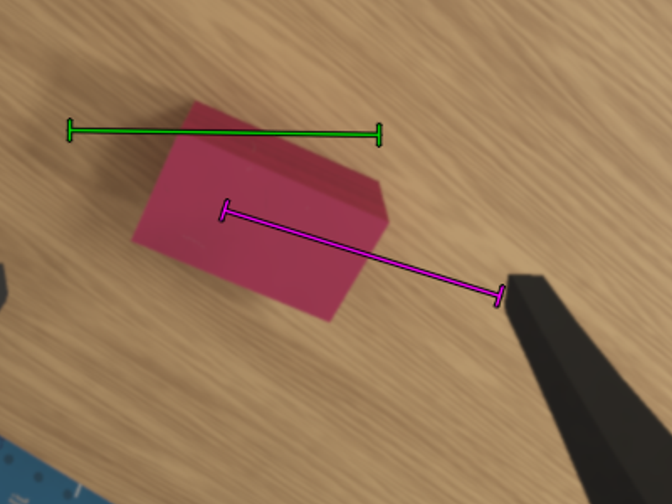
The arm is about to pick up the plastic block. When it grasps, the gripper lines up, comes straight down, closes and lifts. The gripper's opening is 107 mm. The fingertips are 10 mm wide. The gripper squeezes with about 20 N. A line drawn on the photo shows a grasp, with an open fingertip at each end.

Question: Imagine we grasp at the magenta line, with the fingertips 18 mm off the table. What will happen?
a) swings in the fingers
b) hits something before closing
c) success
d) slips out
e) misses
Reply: b
